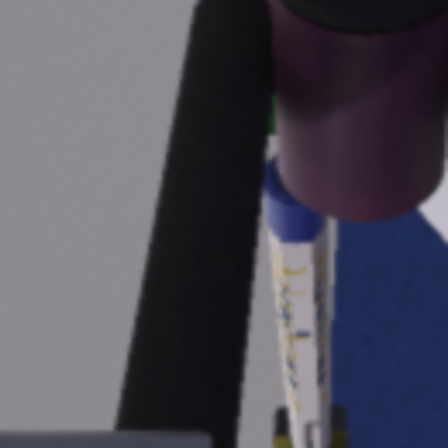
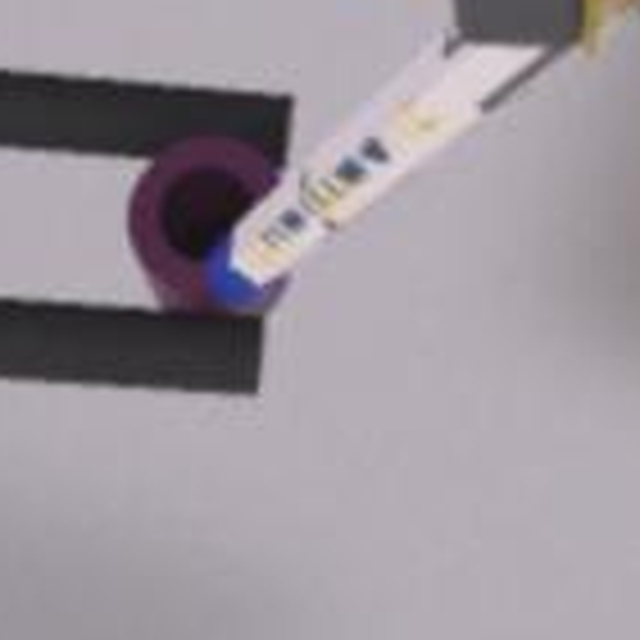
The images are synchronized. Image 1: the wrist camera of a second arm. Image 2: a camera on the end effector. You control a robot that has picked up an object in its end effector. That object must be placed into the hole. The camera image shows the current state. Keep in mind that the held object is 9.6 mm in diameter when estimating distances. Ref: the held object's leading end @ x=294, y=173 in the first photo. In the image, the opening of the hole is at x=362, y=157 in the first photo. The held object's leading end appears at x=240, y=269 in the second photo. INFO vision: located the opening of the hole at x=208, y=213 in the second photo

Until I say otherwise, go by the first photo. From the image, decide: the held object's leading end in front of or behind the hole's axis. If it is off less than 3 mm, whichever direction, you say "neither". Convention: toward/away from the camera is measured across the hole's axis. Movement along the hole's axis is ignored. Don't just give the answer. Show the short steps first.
The first photo: leading end at x=294, y=173, hole at x=362, y=157
The second photo: leading end at x=240, y=269, hole at x=208, y=213
Let g be the gap along the axis, d the offset away from the first photo's camera, and s the offset to the right in the first photo
s ≈ -9.7 mm
In the first photo it looks 2.4 mm out along the axis: 0.7 g - 0.72 d - 0.03 s = 2.4
In the second photo it looks 2.3 mm across the axis (right is positive): 0.92 d + 0.4 s = 2.3
Solving: g = 9.9 mm, d = 6.7 mm
So: behind
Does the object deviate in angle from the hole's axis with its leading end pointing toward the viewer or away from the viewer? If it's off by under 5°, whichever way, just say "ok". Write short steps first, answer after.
Leading end at x=294, y=173
50 mm back along its center line: x=303, y=306
If it were straight, that would be at x=301, y=372
The difference has a component of 60.2 px away from the viewer
At about 4.69 px/mm, that's 60.2 / 4.69 = 12.8 mm
Its back end leans asin(12.8 / 50) = 15° that way, so its leading end points toward the viewer
So: toward
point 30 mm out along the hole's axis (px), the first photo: x=359, y=294
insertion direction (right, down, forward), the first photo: [0.06, -0.76, -0.65]
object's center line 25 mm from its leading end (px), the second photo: x=281, y=234
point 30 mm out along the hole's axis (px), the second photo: x=194, y=158
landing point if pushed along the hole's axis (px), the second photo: x=243, y=284
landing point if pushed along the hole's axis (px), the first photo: x=293, y=124
